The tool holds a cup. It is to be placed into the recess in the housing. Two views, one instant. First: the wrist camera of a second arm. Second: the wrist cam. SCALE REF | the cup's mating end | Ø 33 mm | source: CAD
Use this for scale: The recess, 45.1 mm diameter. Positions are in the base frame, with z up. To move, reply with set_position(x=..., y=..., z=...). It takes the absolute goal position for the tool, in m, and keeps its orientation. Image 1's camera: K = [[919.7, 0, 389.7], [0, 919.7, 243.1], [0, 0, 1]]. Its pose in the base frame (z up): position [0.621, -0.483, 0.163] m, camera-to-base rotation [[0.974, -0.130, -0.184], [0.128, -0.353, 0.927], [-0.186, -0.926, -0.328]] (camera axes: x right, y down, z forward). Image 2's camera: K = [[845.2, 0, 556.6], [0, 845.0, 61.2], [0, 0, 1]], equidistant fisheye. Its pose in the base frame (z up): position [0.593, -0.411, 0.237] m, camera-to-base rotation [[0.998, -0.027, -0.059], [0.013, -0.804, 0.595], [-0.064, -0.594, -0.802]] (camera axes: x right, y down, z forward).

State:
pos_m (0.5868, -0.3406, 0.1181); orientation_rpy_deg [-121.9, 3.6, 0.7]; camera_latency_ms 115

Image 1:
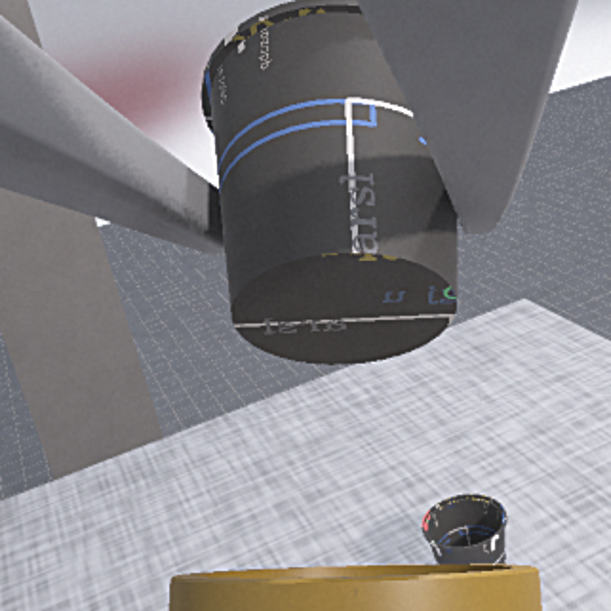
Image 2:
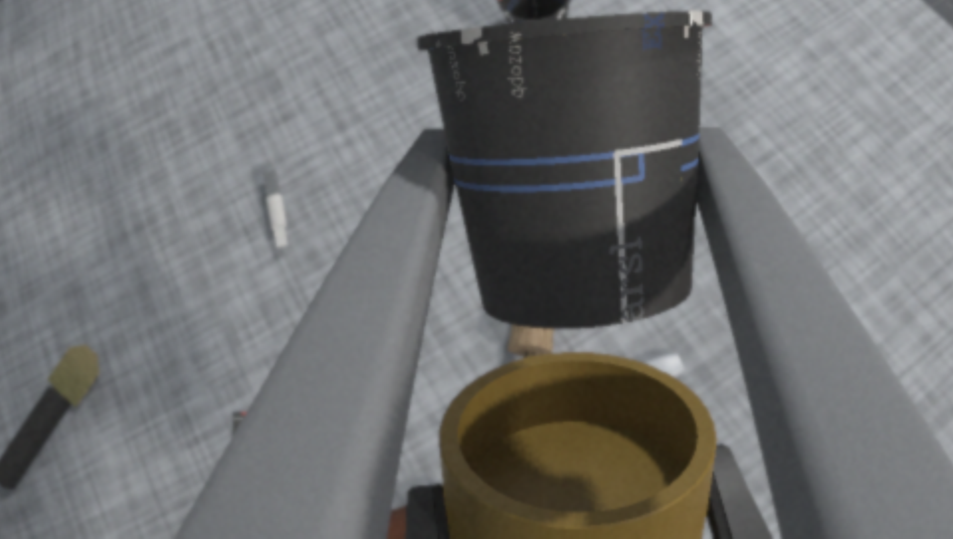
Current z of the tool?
0.1181 m
